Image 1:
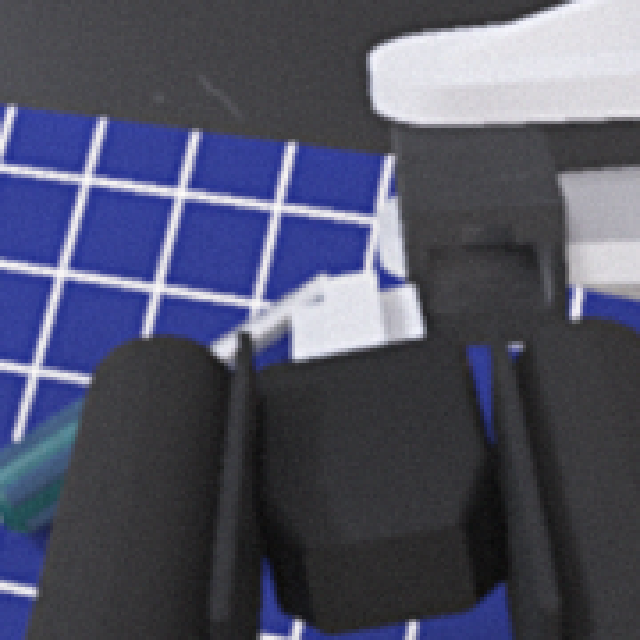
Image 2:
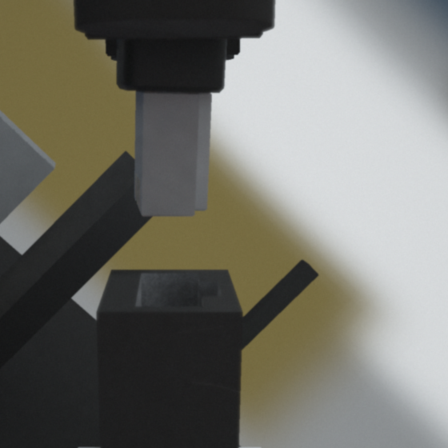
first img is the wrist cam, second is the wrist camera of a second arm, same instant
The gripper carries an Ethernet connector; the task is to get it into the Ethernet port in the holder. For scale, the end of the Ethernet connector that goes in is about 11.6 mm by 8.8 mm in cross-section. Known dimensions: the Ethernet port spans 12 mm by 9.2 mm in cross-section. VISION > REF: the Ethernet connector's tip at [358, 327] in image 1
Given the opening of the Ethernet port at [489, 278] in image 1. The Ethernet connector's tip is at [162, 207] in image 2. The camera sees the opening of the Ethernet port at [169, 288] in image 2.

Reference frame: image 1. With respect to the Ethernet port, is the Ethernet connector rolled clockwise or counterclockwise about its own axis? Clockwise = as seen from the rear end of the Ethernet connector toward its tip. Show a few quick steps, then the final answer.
Across its tip, its midline runs from [298, 338] to [419, 315]
Matched to the Ethernet port, that would run from [297, 330] to [420, 323]
So it's rolled about 8° counterclockwise
So: counterclockwise
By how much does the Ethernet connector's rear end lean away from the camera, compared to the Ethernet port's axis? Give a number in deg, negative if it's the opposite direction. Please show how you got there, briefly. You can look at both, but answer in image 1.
If it were straight, the Ethernet connector would be seen about 28° from end-on
It's seen about 26° from end-on
Its rear end leans 28 - 26 = 2° closer to the camera, so its tip points farther from the camera
So: -2
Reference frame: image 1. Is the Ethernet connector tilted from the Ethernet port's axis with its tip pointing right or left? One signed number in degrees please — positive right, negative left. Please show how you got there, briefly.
Tip at [358, 327]
30 mm back along its center line: [380, 497]
If it were straight, that would be at [368, 507]
The difference has a component of 13.4 px right
At about 12.8 px/mm, that's 13.4 / 12.8 = 1.0 mm
Its rear end leans asin(1.0 / 30) = 2° that way, so its tip points left
So: -2
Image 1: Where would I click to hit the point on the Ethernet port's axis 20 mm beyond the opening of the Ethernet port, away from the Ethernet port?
[510, 380]
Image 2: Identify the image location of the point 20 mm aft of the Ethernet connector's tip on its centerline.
[166, 49]
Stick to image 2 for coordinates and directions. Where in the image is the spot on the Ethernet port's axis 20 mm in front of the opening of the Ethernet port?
[169, 108]
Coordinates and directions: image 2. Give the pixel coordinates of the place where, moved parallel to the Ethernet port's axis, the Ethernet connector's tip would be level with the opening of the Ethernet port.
[162, 258]
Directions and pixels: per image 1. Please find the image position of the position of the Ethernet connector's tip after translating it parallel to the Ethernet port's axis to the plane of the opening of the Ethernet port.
[356, 293]
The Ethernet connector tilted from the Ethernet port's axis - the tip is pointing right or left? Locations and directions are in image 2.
left
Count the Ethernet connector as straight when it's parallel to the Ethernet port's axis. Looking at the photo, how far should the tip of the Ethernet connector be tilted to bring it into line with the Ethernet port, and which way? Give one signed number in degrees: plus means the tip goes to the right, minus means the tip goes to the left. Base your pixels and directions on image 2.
2°
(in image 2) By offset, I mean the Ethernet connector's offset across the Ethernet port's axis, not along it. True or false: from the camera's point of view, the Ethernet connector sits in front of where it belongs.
False
